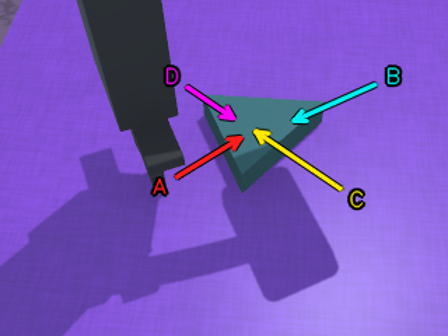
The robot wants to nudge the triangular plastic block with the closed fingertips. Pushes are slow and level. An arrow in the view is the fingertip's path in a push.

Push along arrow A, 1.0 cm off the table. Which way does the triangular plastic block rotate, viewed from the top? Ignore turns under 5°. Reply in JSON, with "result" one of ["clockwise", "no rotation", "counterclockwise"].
{"result": "no rotation"}
